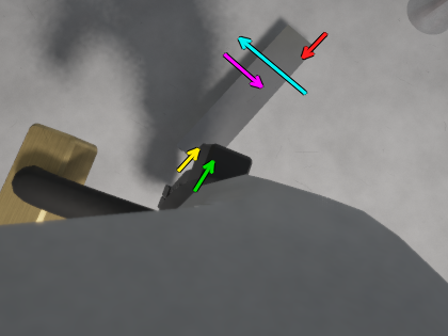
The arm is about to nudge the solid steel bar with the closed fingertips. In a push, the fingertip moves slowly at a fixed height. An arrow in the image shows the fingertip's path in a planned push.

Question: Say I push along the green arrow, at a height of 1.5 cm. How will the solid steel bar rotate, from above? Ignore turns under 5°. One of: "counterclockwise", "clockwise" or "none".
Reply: none
